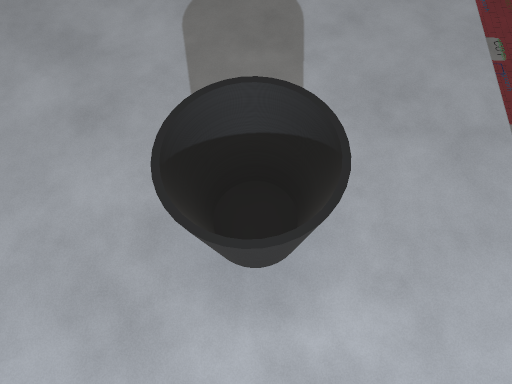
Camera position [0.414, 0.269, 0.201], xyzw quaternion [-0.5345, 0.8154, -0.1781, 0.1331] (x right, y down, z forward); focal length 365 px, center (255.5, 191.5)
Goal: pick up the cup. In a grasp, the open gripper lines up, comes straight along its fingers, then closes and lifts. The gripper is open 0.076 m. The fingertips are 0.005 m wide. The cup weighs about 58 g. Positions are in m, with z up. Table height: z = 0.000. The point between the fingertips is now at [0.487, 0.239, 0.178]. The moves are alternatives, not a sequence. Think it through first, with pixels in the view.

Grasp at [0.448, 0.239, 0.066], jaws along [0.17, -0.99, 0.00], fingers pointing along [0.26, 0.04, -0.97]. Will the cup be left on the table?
Open fingertips: [218, 298] and [379, 194]
Their height above the table: 0.066 m
Way in: clear.
The fingers overlap it by 0.007 m from their tips.
They meet a corner or a slope.
That's too steep for friction to hold.
Answer: Yes

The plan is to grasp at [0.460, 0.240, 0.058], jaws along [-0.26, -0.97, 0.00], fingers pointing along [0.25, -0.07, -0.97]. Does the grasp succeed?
Open fingertips: [195, 236] and [374, 210]
Their height above the table: 0.058 m
Way in: a finger hits the cup at [185, 227].
Answer: No.
